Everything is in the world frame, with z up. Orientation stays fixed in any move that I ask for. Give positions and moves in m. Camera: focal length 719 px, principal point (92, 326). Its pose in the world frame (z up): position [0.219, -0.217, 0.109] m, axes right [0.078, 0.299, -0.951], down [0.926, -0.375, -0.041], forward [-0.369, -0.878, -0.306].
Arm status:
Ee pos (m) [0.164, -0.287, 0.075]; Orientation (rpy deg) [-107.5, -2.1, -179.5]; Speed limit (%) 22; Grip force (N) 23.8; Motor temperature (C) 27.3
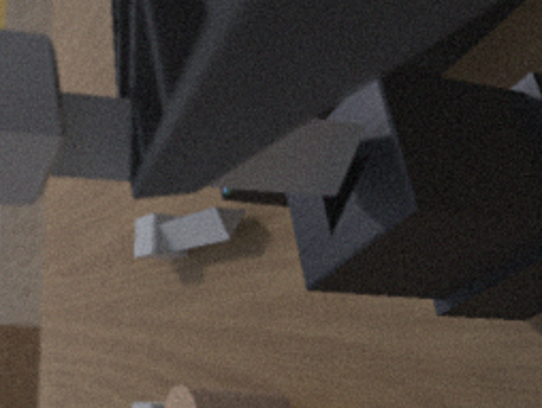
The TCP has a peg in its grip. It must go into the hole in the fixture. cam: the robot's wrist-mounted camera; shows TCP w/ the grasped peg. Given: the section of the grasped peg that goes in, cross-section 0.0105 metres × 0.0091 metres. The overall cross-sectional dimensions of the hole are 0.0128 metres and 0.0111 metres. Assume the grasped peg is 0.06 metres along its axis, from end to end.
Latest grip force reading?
23.8 N
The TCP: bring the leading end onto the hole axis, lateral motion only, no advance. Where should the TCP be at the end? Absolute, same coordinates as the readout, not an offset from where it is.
[0.166, -0.291, 0.075]
